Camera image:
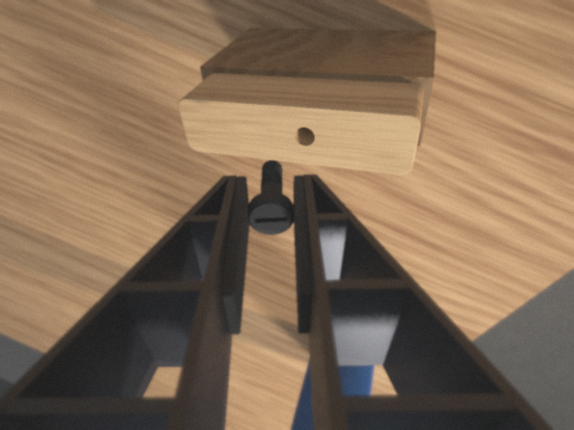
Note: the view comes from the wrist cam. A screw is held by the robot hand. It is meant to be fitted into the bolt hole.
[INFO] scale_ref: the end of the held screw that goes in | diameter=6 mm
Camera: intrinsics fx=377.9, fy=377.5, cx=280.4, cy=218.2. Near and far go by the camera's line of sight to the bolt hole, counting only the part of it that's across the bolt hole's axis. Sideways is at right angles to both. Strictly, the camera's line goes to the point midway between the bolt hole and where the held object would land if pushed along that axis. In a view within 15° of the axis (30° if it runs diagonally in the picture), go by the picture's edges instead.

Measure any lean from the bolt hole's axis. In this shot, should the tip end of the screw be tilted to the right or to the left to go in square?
It should be tilted to the right.
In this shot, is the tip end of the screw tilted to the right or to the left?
It's tilted to the left.
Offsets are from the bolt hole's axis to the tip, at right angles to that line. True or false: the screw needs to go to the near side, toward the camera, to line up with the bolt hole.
True
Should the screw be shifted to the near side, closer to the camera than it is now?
Yes
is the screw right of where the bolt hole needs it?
no
